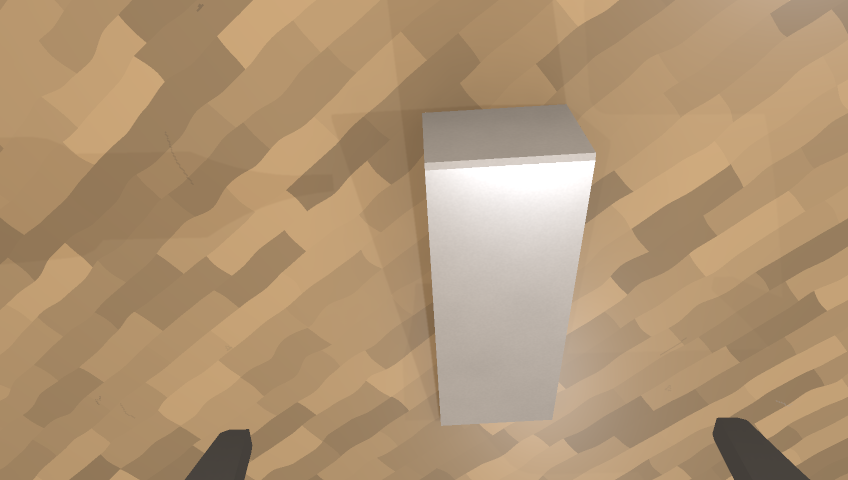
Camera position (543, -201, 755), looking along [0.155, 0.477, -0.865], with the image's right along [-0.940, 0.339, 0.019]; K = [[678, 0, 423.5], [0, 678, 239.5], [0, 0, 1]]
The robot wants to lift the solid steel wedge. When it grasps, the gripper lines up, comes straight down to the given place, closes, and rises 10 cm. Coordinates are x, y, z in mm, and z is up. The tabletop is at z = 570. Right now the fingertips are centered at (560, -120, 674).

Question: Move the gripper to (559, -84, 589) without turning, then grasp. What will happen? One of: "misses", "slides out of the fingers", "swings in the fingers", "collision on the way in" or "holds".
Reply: holds

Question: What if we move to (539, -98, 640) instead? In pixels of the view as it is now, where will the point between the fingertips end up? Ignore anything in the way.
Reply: (592, 356)

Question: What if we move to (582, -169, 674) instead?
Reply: (215, 225)

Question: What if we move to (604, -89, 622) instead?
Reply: (340, 405)

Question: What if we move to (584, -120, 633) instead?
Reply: (363, 320)

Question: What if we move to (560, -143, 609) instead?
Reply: (426, 150)

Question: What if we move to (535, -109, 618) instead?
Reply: (574, 258)
